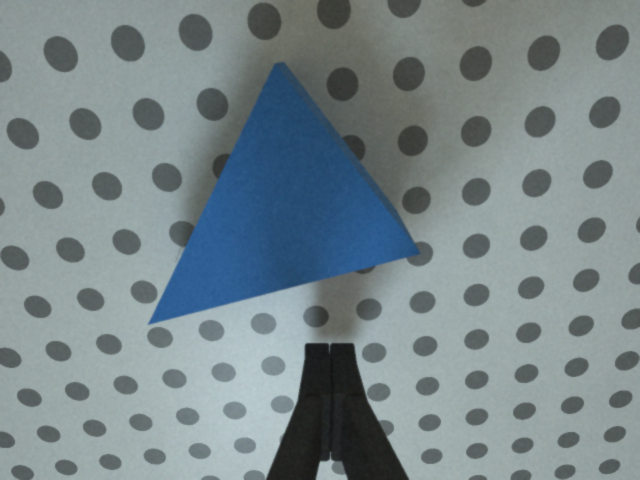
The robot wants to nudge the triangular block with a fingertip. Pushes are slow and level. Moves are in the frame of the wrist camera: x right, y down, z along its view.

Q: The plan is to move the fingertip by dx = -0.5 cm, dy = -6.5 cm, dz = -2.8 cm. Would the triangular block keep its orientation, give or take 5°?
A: No
